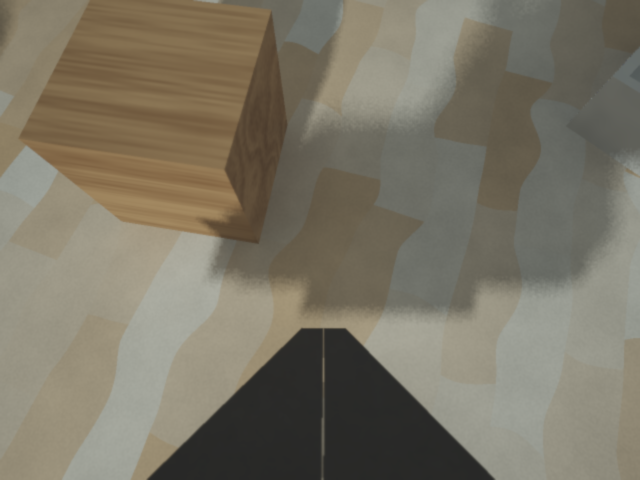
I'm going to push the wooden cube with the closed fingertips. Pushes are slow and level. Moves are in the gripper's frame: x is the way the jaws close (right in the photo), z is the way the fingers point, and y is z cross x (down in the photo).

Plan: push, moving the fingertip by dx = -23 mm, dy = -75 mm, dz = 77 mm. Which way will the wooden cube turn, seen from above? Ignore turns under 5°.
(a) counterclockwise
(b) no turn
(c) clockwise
a
